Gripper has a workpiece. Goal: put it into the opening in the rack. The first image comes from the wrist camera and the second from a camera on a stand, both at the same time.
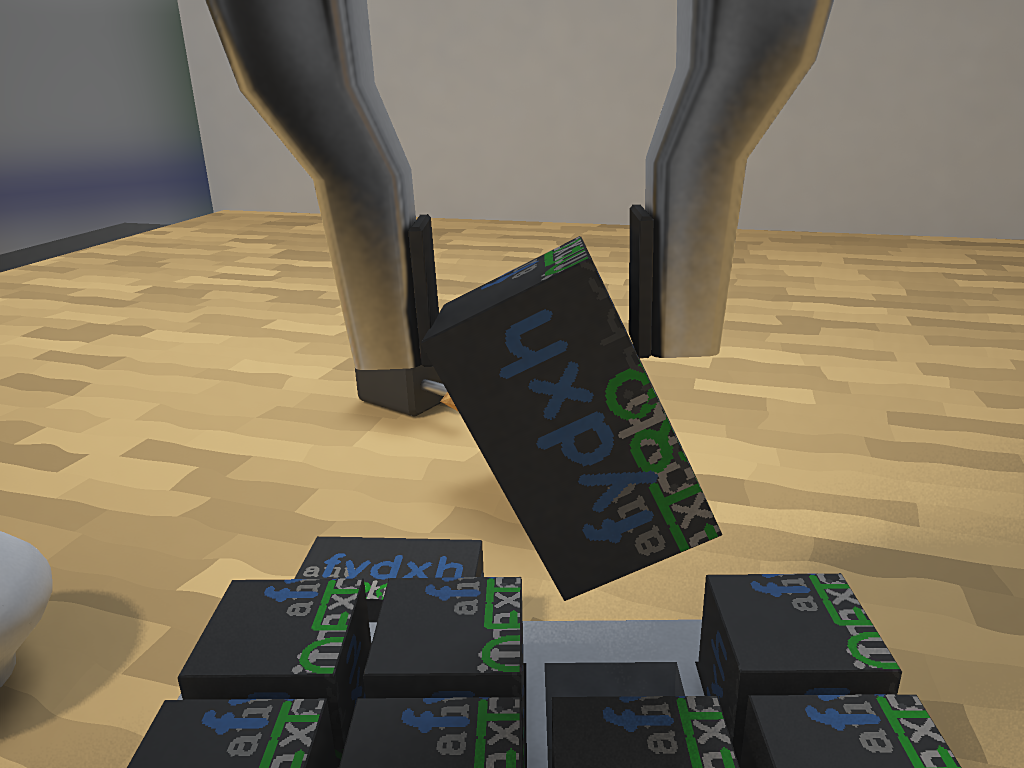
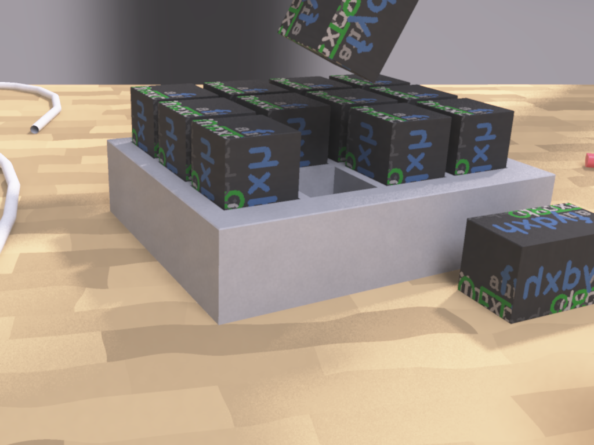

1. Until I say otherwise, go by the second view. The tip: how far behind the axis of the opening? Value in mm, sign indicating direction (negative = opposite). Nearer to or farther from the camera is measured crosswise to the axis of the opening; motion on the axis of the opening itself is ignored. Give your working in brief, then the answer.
The second view: tip at (325, 58), opening at (323, 181)
The first view: tip at (632, 528), opening at (617, 713)
Let g be the gap along the axis, d the offset away from the second view's camera, and s the offset to the right in the second view
s ≈ -1.5 mm
In the second view it looks 34.5 mm out along the axis: 0.95 g + 0.3 d = 34.5
In the first view it looks 24.5 mm out along the axis: 0.7 g - 0.65 d + 0.3 s = 24.5
Solving: g = 36.1 mm, d = 0.5 mm
Answer: 0.5

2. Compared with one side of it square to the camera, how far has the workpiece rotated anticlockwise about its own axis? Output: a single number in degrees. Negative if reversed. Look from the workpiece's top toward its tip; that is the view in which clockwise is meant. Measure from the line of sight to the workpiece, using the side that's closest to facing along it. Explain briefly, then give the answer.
Across its tip, its midline runs from (295, 41) to (353, 73)
Square to the camera, that would run from (290, 39) to (360, 76)
So it's rolled about 34° anticlockwise
Answer: 34

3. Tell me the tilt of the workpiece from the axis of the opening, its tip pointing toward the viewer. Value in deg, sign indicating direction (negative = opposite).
10
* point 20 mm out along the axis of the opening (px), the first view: (621, 613)
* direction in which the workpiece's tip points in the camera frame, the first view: [0.45, 0.86, 0.25]
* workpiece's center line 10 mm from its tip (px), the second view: (342, 25)
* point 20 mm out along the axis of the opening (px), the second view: (327, 114)
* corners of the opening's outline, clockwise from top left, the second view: (270, 174), (334, 166), (378, 187), (310, 197)
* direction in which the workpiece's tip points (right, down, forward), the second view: [-0.46, 0.87, 0.18]
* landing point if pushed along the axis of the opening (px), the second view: (318, 180)
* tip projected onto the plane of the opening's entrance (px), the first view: (624, 719)
